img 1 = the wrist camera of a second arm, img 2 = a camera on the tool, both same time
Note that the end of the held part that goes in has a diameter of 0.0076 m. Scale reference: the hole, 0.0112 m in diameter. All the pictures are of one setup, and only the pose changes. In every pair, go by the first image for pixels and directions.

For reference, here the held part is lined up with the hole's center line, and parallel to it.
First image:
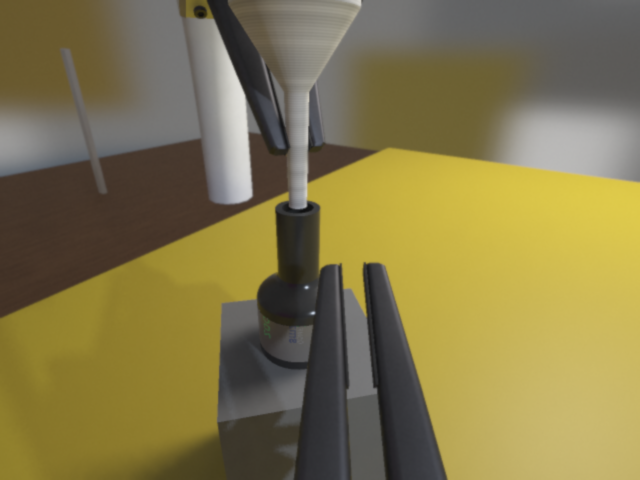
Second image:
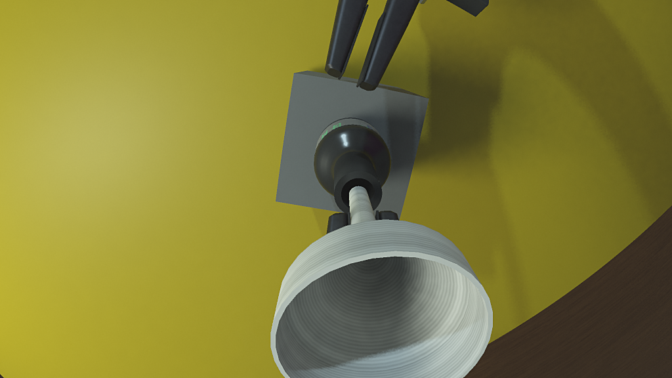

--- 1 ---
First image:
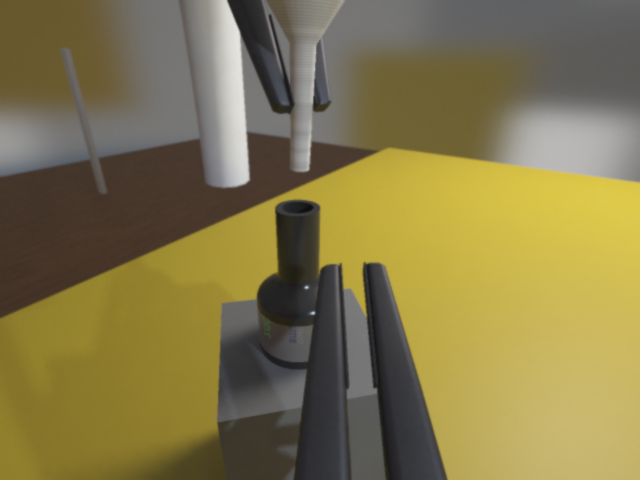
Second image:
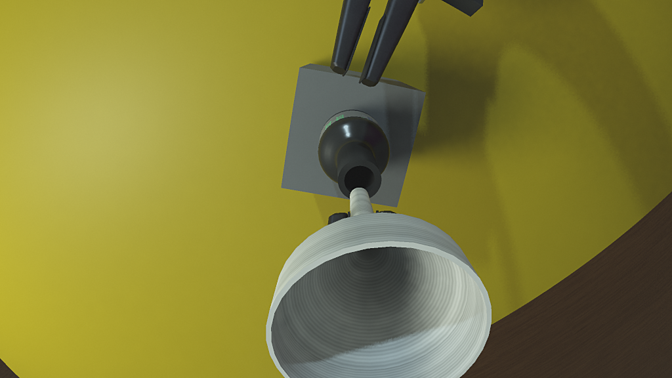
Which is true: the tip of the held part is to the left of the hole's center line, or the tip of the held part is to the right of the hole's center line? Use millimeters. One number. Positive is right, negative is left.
0.8
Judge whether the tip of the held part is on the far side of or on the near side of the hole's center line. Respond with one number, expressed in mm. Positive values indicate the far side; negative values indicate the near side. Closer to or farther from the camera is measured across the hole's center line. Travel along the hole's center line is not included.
0.9
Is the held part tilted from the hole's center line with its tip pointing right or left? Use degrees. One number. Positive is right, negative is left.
-2
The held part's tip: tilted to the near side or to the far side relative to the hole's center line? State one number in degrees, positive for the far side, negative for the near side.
3
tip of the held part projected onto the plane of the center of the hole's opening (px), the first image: (300, 206)

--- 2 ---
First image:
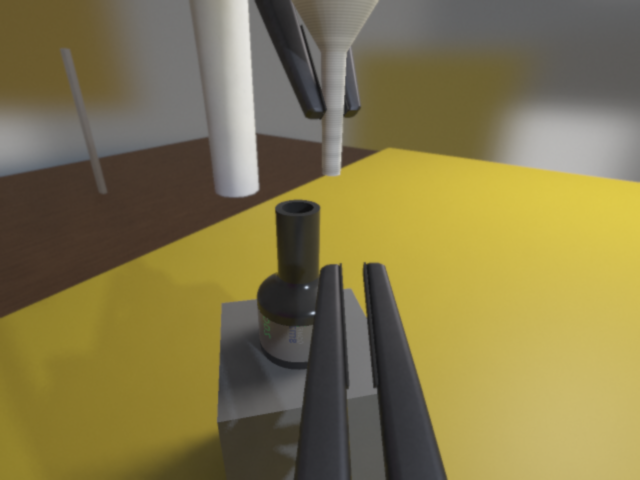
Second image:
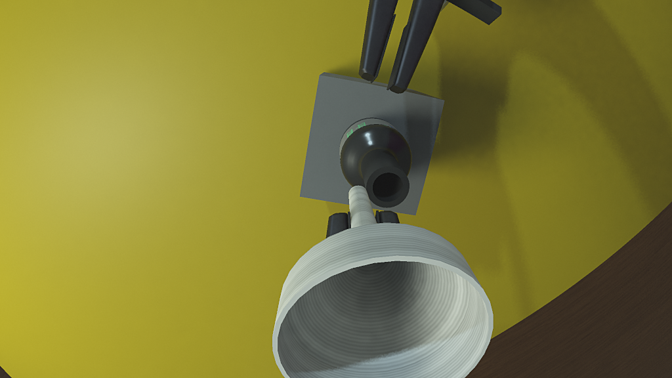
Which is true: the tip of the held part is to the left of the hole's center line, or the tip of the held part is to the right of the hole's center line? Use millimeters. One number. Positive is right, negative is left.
11.4
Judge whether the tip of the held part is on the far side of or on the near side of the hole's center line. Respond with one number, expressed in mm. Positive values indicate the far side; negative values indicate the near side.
2.8
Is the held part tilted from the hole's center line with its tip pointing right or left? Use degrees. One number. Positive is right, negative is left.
1
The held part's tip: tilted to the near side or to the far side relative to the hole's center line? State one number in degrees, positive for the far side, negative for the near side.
-1
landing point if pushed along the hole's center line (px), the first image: (330, 204)
